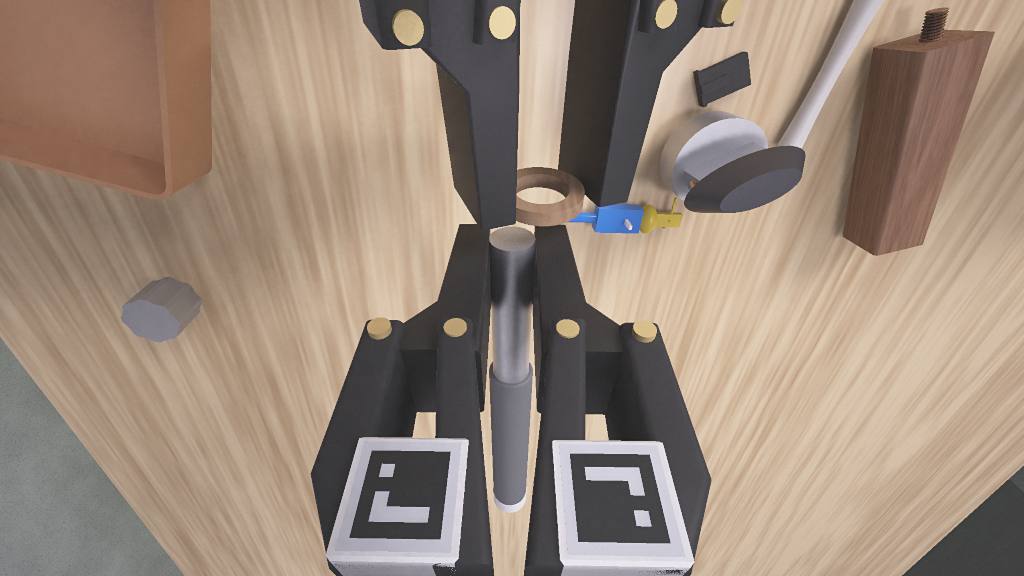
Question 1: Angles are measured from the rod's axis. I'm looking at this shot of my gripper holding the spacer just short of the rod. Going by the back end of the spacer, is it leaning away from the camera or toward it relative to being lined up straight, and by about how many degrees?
Toward the camera, 5°

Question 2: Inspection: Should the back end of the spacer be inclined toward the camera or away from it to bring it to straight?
The back end should be inclined 5° away from the camera.

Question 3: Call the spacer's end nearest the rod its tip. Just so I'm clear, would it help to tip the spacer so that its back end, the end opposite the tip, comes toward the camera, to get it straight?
No

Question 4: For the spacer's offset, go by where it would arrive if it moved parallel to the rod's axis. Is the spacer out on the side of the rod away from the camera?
Yes

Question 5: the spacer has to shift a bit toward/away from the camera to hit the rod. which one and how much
toward, 5 mm

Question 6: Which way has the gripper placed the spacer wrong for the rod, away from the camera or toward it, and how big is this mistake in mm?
Away from the camera, 5 mm.

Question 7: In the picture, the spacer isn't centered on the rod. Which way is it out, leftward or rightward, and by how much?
Rightward, 7 mm

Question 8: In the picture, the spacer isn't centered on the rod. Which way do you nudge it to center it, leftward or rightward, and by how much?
Leftward, 7 mm
